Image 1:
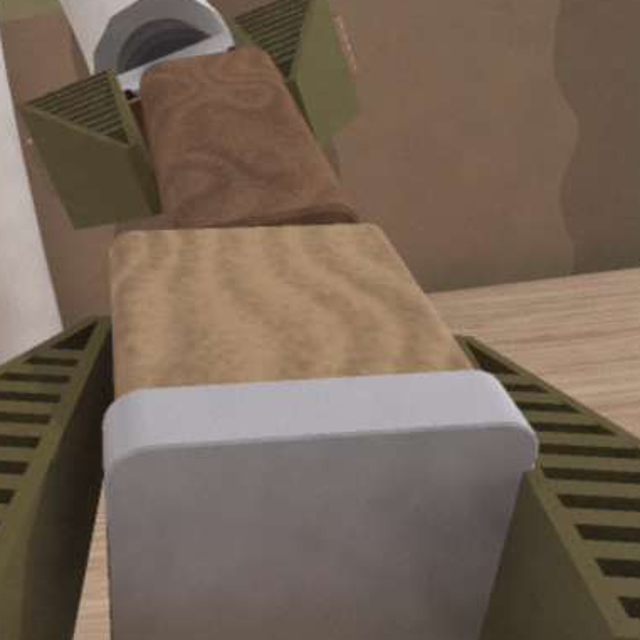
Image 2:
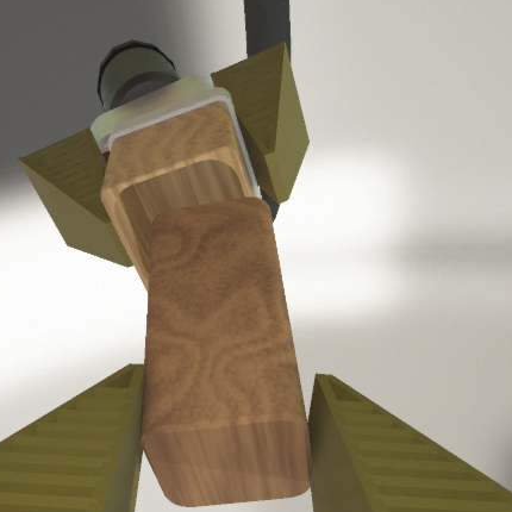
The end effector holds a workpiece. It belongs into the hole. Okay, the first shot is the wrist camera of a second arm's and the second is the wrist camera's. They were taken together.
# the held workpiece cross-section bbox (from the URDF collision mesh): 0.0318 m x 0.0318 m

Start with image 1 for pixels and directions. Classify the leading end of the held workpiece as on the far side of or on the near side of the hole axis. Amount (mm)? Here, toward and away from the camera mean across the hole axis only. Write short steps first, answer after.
Tip at (275, 289), hole at (244, 342)
Gap along the axis ≈ 17.0 mm
Pushed straight in, it lands at (295, 343)
Its miss has a component of 16.6 px to the far side
Scale that way ≈ 5.05 px/mm
Offset = 16.6 / 5.05 = 3.3 mm
Answer: Far side, 3.3 mm
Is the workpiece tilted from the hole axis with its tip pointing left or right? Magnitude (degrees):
0°
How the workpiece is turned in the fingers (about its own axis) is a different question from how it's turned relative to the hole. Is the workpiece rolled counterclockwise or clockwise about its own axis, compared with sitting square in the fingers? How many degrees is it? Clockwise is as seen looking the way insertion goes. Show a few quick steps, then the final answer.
Across its tip, its midline runs from (192, 304) to (355, 273)
Square in the fingers, that would run from (196, 317) to (353, 260)
So it's rolled about 12° counterclockwise
Answer: Counterclockwise, 12°
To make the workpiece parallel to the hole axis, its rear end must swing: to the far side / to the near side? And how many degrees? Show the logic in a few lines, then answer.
Tip at (275, 289)
50 mm back along its center line: (223, 150)
If it were straight, that would be at (233, 177)
The difference has a component of 29.4 px to the near side
At about 4.02 px/mm, that's 29.4 / 4.02 = 7.3 mm
Its rear end leans asin(7.3 / 50) = 8° that way, so its tip points to the far side
Answer: Far side, 8°
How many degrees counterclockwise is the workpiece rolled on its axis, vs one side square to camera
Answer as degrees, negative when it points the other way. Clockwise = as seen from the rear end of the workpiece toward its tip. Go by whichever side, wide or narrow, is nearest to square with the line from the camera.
12
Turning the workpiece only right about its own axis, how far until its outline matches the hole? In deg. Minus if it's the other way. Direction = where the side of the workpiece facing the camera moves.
9
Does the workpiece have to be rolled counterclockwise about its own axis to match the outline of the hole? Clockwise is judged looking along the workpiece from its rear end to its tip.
Yes
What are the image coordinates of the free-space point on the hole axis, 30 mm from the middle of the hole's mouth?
(218, 252)
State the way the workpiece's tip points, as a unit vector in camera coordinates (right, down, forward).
[0.18, 0.58, -0.79]
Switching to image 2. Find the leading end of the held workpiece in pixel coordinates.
(216, 248)
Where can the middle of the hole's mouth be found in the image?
(188, 228)
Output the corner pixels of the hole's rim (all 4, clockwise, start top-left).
(103, 194), (229, 150), (266, 260), (153, 295)
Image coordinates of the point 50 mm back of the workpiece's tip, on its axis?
(226, 394)
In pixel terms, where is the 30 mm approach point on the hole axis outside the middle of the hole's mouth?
(189, 285)
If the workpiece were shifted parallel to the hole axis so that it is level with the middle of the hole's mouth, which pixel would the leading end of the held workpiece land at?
(213, 218)
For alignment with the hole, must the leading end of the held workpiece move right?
No
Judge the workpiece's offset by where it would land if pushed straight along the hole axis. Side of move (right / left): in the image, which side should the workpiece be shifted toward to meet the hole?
Left
